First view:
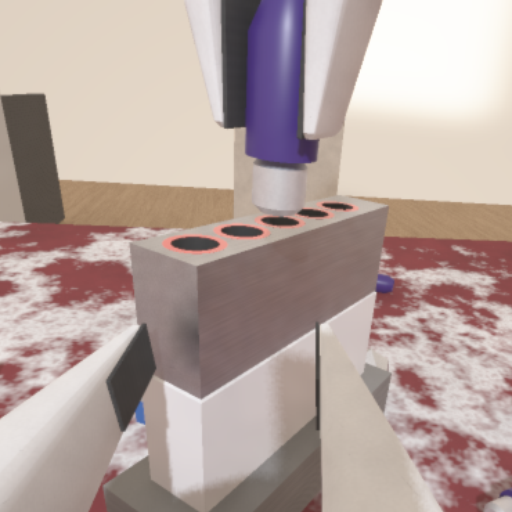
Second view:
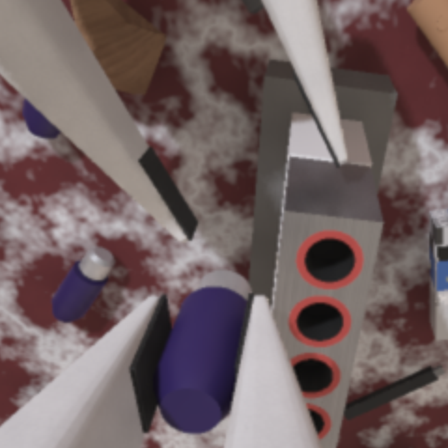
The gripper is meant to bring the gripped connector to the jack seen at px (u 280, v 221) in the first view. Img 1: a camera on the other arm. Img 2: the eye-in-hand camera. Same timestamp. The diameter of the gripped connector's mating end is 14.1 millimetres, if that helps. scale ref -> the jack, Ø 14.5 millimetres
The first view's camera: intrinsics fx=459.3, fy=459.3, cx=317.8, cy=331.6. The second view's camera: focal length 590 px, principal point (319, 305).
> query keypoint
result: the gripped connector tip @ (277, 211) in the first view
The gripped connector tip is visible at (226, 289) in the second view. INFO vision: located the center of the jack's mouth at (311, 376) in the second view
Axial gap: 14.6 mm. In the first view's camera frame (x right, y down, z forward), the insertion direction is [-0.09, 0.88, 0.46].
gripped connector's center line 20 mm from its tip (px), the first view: (283, 130)
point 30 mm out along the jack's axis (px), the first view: (284, 135)
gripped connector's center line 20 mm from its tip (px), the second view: (213, 332)
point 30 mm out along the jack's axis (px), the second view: (310, 445)
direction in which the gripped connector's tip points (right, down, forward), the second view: [0.01, -0.54, 0.84]
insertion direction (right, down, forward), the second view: [-0.01, -0.55, 0.84]
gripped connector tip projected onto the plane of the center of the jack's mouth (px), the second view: (232, 262)
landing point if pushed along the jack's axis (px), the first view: (275, 263)

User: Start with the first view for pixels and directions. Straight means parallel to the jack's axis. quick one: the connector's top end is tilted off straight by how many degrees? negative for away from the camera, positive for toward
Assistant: +1.5°

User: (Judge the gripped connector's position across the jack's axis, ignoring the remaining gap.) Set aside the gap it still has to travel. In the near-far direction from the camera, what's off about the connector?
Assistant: It's too near the camera.
